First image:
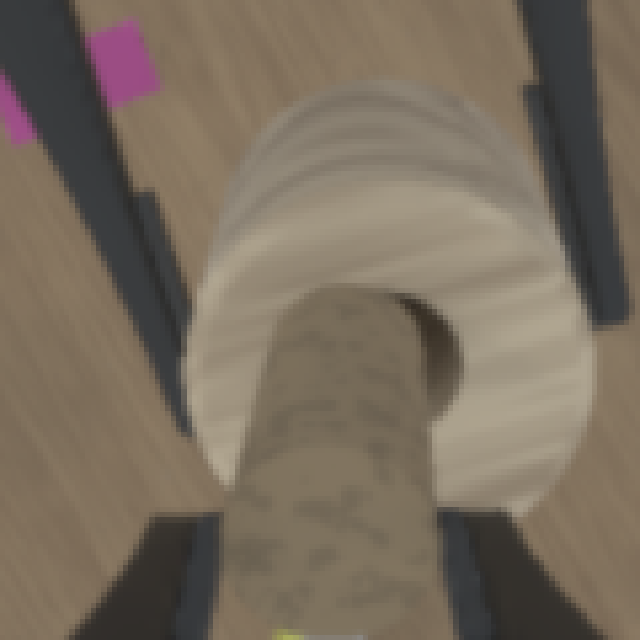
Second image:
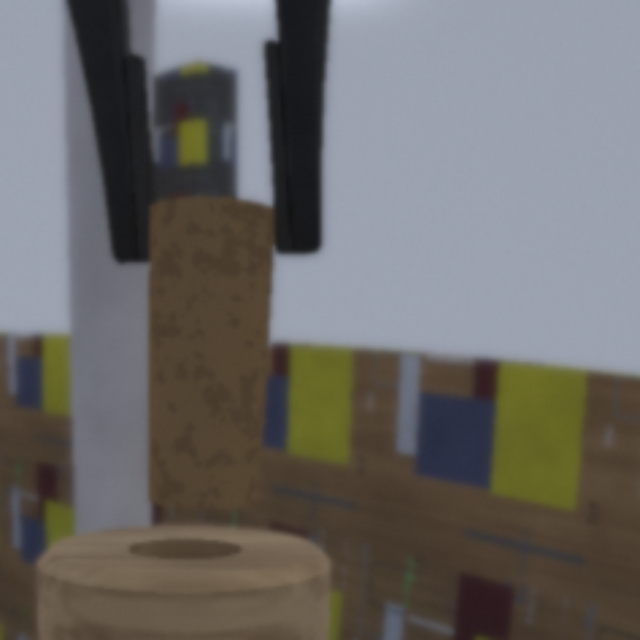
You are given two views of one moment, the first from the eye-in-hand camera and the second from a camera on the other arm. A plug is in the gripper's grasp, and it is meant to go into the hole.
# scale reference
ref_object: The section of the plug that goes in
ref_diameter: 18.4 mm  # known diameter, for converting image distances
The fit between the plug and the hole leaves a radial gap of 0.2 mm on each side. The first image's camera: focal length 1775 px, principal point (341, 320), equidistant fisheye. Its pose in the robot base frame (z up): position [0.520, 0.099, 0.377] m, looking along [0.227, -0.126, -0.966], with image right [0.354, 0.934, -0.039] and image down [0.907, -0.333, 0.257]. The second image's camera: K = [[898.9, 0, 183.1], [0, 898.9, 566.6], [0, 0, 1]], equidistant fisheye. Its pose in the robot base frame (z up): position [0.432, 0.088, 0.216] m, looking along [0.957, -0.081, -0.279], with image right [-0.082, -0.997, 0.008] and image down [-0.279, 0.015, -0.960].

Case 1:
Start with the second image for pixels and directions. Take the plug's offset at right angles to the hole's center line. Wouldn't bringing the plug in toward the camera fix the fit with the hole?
No

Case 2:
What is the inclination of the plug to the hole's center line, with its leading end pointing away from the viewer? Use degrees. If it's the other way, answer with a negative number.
-1

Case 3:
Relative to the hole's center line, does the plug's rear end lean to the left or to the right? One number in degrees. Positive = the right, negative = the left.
2

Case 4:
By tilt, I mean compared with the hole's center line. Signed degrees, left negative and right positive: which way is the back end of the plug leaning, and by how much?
+2°

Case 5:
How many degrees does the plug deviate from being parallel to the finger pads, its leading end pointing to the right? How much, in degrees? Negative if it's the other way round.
-3

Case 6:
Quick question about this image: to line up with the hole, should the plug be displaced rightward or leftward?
It should be displaced leftward.

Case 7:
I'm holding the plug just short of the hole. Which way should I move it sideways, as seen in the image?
Left.

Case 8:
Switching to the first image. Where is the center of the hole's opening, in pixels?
(383, 367)

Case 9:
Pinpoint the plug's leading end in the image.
(346, 355)

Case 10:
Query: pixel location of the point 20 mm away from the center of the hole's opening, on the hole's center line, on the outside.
(386, 434)

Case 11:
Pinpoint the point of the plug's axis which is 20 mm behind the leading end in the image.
(339, 428)

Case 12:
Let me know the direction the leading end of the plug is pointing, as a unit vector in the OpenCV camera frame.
[0.04, -0.35, 0.94]

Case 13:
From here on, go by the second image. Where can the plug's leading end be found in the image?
(203, 502)

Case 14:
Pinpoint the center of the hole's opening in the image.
(184, 548)

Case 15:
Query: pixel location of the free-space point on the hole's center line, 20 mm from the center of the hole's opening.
(184, 425)

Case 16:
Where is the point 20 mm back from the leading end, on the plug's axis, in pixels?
(207, 373)

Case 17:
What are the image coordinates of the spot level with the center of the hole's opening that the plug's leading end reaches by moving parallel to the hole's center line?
(203, 554)

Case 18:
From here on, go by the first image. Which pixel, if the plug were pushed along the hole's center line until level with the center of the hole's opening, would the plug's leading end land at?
(346, 330)
